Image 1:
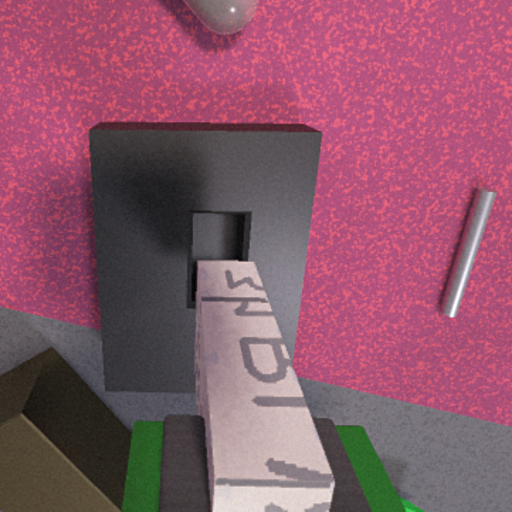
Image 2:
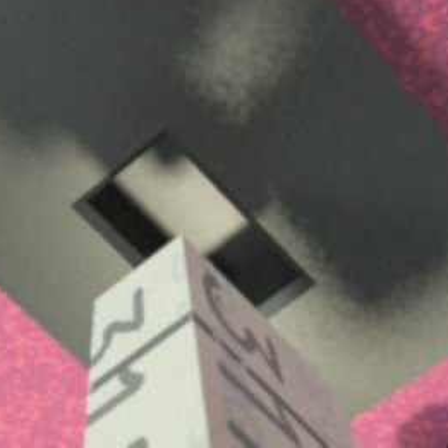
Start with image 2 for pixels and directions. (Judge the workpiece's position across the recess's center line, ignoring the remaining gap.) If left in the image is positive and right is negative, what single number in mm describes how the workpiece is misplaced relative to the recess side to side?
-0.9 mm

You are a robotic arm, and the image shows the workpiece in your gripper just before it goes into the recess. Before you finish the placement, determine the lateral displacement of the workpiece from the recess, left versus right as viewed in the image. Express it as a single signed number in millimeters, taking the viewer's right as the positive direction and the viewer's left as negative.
+0.9 mm

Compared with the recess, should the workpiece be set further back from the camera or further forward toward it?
Further back
